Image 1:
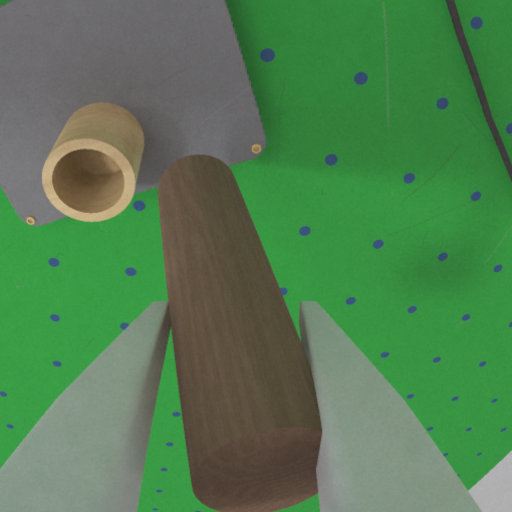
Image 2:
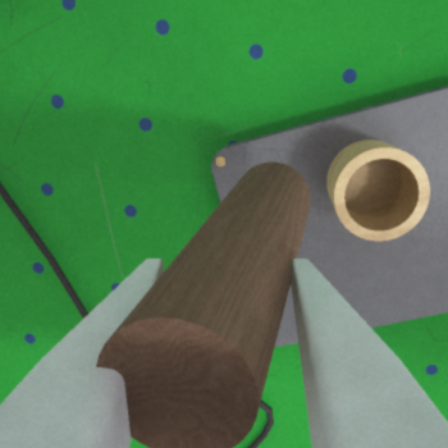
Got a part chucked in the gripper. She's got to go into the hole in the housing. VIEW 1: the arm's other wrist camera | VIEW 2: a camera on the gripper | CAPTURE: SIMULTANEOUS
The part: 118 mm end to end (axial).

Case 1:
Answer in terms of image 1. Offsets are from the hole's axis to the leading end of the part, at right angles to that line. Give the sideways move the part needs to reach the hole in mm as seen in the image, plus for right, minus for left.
-40.7 mm
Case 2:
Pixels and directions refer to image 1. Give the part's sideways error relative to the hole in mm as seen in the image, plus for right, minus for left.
+40.7 mm
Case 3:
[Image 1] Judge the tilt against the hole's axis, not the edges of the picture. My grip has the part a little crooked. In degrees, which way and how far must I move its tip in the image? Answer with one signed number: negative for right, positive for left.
-5°
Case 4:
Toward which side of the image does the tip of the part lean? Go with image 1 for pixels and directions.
Left
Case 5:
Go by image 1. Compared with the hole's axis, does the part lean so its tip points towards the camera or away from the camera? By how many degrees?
7° away
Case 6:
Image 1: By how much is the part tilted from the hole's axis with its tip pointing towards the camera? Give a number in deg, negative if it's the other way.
-7
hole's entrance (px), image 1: (88, 182)
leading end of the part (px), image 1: (197, 191)
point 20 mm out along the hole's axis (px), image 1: (78, 210)
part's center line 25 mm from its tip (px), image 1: (205, 224)
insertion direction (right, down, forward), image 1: [-0.08, -0.69, 0.72]
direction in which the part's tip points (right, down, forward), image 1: [-0.19, -0.62, 0.76]
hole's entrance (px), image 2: (381, 195)
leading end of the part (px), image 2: (272, 199)
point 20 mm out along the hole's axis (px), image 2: (391, 206)
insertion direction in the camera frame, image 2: [0.08, -0.32, 0.94]
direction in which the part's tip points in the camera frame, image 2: [0.19, -0.40, 0.90]
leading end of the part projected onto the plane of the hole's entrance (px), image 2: (273, 193)
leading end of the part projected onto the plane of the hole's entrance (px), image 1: (197, 174)
